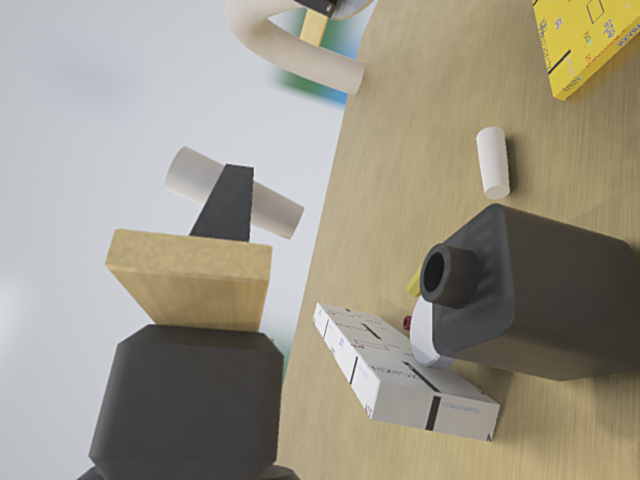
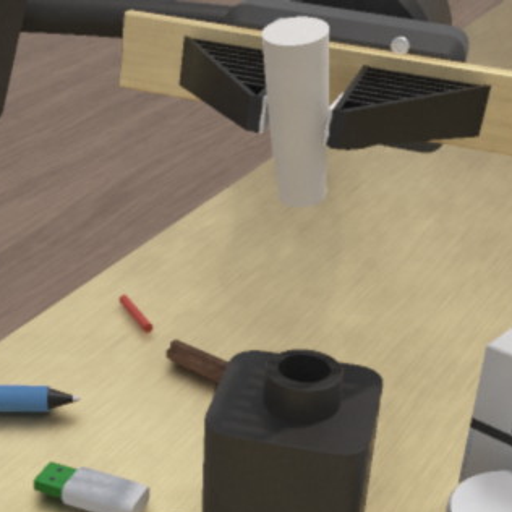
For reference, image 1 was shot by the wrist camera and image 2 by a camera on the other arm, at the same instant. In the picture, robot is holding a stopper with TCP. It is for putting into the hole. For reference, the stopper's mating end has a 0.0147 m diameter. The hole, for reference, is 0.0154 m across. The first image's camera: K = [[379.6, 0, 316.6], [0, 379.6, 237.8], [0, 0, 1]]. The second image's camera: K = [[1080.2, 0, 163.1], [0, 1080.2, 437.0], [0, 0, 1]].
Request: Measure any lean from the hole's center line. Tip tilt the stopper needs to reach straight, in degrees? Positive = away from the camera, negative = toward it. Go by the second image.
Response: -8°
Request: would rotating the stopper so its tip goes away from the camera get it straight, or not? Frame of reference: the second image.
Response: no
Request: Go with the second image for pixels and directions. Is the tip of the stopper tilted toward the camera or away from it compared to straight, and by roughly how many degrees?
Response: Away from the camera, 8°
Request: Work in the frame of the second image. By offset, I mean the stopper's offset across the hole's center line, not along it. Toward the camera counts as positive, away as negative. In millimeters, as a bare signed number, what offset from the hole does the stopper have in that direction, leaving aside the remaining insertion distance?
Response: 2.1
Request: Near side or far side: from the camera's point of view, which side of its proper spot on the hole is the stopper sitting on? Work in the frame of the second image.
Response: Near side
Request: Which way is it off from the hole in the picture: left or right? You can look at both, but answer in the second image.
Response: Left
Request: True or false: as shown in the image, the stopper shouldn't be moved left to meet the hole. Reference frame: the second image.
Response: True
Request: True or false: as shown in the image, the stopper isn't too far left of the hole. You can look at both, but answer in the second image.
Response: False
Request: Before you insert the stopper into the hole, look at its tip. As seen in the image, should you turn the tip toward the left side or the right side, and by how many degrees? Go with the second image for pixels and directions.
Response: The left side, 6 degrees
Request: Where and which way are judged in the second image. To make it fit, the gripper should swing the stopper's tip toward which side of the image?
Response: Left
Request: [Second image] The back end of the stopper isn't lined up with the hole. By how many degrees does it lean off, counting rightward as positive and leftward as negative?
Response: -6°
